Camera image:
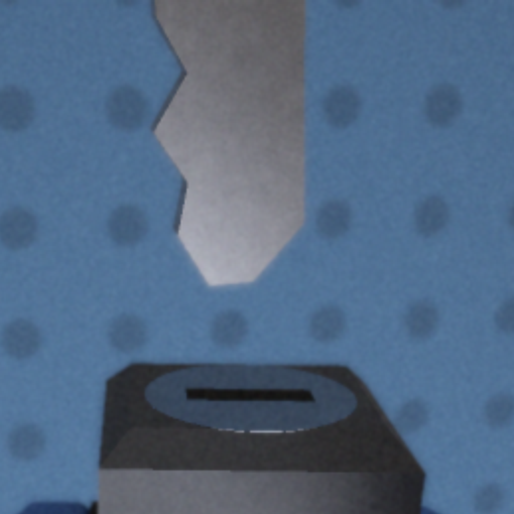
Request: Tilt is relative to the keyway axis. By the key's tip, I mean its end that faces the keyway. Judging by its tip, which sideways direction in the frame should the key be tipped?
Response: Left

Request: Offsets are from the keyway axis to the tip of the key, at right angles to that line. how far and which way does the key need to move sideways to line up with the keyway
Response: 1.8 mm right

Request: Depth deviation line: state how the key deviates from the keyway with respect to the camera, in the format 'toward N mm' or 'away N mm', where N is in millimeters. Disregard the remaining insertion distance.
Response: toward 7.5 mm

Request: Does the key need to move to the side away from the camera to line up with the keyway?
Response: Yes

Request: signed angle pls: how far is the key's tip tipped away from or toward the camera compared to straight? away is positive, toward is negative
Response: +2°

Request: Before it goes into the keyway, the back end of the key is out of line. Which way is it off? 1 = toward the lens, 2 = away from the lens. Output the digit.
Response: 1
